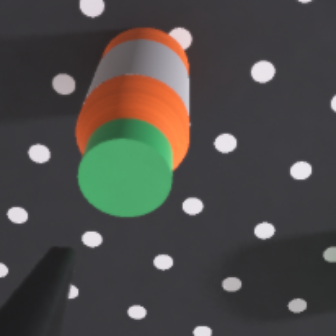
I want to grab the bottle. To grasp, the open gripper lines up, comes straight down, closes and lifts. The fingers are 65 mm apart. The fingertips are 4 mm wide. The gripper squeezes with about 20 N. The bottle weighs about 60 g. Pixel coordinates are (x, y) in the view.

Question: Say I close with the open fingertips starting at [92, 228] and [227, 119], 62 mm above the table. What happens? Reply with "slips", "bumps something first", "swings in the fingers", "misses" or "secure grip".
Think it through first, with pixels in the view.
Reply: Way in: clear.
The fingers overlap it by 20 mm from their tips.
They meet a corner or a slope.
That's too steep for friction to hold.
Answer: slips
